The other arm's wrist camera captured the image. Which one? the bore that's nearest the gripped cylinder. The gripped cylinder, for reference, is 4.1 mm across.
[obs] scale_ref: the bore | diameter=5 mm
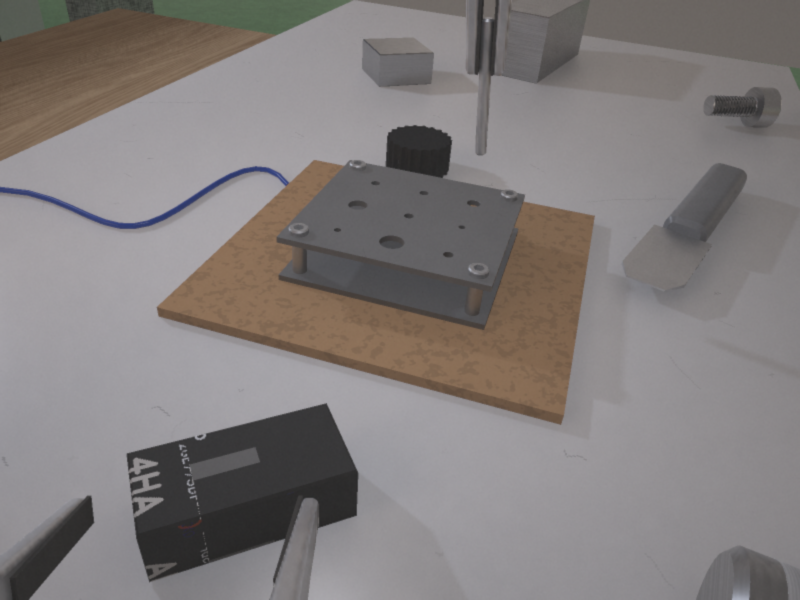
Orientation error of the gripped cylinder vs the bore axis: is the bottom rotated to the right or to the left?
right

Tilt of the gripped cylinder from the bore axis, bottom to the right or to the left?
right

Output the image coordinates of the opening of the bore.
[473, 203]

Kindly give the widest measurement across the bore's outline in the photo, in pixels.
13

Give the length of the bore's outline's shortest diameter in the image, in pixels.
6

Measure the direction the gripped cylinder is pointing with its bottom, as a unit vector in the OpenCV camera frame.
[0.02, 0.81, 0.58]

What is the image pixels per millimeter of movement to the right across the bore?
2.7

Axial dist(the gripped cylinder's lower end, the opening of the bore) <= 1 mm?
no

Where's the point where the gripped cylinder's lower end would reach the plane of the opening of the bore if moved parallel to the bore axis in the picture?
[473, 203]

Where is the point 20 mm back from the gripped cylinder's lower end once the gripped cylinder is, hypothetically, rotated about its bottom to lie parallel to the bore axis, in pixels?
[488, 98]

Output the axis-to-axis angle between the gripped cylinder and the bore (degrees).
5
